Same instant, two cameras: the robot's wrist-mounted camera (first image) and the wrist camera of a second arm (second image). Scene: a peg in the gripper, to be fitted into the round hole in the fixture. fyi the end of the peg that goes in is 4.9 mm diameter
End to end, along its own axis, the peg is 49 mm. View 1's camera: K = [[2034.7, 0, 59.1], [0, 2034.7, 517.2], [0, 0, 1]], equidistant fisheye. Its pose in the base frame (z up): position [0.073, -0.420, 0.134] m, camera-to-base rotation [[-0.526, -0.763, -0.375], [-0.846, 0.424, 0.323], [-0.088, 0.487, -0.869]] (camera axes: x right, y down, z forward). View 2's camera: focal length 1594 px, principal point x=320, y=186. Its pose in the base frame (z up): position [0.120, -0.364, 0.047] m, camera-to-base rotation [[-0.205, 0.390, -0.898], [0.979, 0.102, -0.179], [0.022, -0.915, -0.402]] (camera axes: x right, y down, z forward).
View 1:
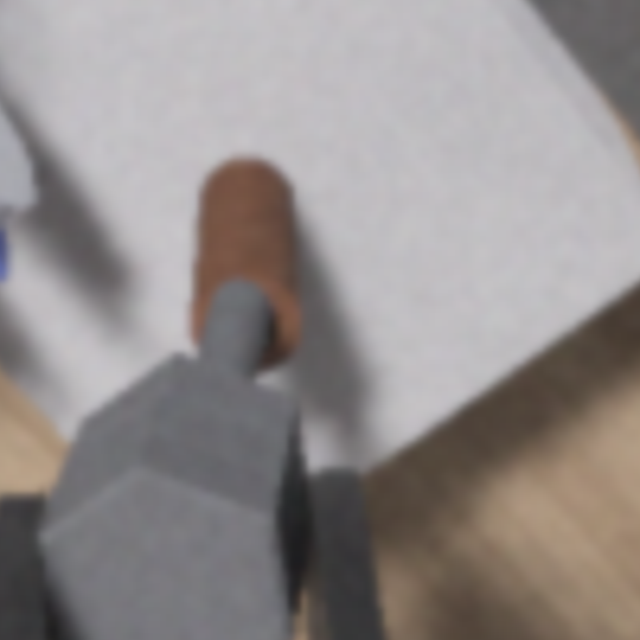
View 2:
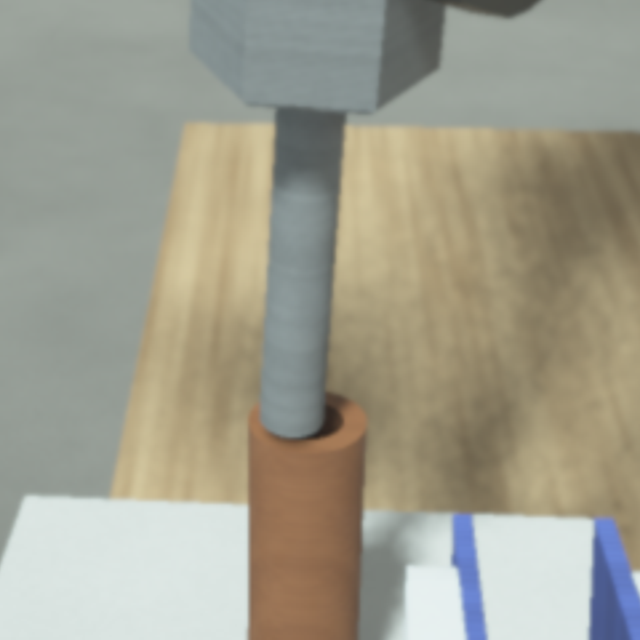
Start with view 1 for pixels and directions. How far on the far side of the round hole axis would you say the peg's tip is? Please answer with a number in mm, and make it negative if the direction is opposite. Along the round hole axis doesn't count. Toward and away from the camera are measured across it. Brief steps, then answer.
View 1: tip at x=241, y=308, round hole at x=245, y=326
View 2: tip at x=291, y=417, round hole at x=307, y=420
Let g be the gap along the axis, d the offset away from view 1's camera, and s the offset to the right in view 1
s ≈ -0.4 mm
In view 1 it looks -1.5 mm out along the axis: 0.4 g + 0.91 d = -1.5
In view 2 it looks 0.2 mm out along the axis: 0.85 g + 0.39 d + 0.36 s = 0.2
Solving: g = 1.5 mm, d = -2.3 mm
So: -2.3
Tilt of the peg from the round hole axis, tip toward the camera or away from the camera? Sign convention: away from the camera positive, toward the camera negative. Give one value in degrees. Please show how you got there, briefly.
Tip at x=241, y=308
30 mm back along its center line: x=198, y=465
If it were straight, that would be at x=237, y=482
The difference has a component of 15.9 px toward the camera
At about 13.02 px/mm, that's 15.9 / 13.02 = 1.2 mm
Its back end leans asin(1.2 / 30) = 2° that way, so its tip points away from the camera
So: +2
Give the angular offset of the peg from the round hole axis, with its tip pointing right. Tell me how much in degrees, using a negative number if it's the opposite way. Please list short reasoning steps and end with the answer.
Tip at x=241, y=308
30 mm back along its center line: x=198, y=465
If it were straight, that would be at x=237, y=482
The difference has a component of 39.4 px left
At about 14.73 px/mm, that's 39.4 / 14.73 = 2.7 mm
Its back end leans asin(2.7 / 30) = 5° that way, so its tip points right
So: +5
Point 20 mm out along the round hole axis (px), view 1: x=243, y=436
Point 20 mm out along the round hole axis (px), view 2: x=312, y=187
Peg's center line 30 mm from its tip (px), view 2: x=314, y=62
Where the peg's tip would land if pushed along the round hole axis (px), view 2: x=291, y=433
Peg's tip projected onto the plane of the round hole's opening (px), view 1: x=241, y=301
